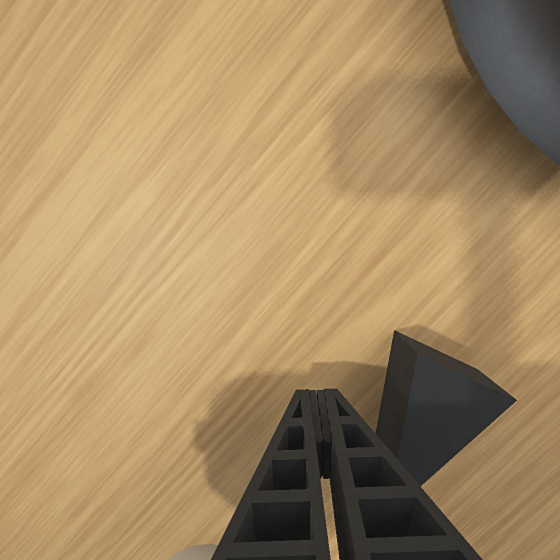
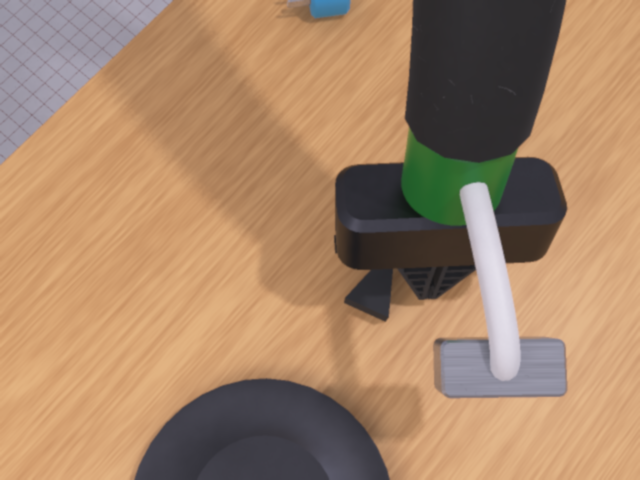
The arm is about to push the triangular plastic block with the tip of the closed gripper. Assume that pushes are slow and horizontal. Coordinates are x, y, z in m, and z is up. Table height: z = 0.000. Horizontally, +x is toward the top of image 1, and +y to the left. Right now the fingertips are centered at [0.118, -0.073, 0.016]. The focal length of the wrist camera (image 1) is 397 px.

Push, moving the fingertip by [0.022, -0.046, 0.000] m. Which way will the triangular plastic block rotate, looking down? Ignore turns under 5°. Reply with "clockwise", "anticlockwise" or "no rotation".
clockwise
